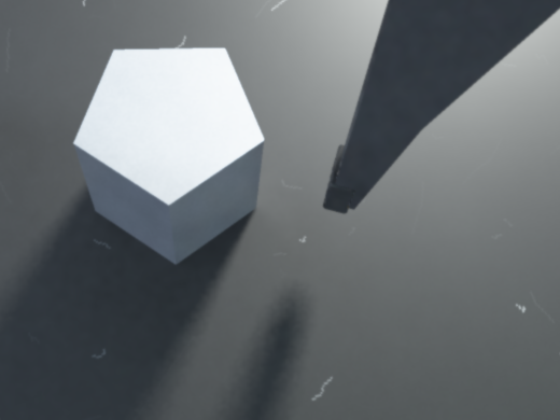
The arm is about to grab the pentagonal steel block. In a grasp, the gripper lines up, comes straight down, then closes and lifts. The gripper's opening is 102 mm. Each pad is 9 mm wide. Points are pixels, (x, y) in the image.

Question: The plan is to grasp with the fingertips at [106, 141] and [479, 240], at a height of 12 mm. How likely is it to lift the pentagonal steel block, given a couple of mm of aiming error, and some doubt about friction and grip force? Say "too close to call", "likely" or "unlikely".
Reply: too close to call
